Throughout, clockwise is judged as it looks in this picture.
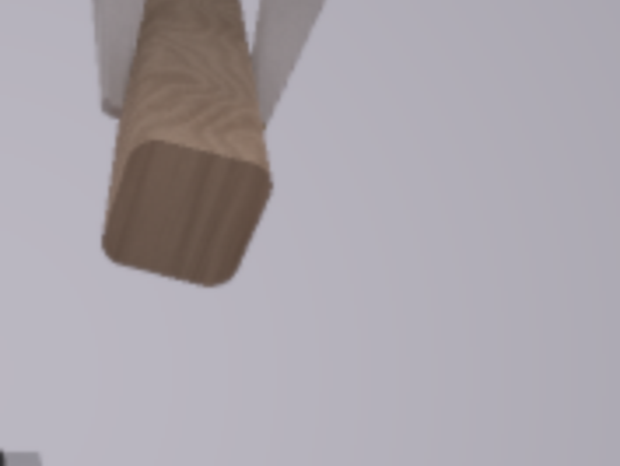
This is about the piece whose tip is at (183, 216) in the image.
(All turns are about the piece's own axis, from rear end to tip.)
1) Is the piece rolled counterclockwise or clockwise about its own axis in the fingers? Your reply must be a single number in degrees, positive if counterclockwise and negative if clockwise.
-5
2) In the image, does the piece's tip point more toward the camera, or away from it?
toward
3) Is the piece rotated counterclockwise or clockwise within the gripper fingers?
clockwise
